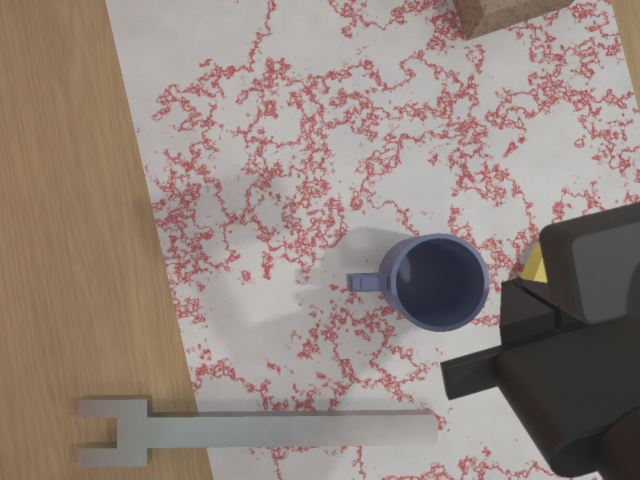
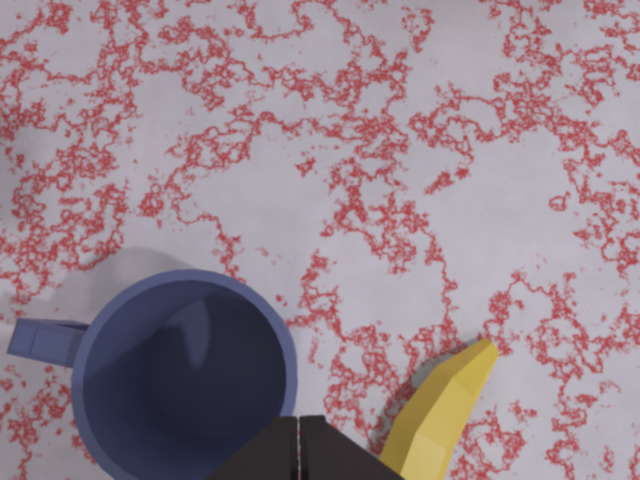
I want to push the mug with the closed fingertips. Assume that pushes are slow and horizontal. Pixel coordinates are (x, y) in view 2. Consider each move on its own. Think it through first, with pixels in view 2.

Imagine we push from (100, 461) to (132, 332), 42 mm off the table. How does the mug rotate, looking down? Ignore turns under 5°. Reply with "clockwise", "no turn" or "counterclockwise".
Center of mass: (193, 366)
Looking along the push, its line passes 24 mm left of the center of mass.
Pushing on the left turns it clockwise.
Answer: clockwise

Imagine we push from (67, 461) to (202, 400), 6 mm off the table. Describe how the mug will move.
Center of mass: (193, 366)
Looking along the push, its line passes 14 mm right of the center of mass.
Pushing on the right turns it counterclockwise.
Answer: It slides, and turns counterclockwise by about 35° (seen from above).
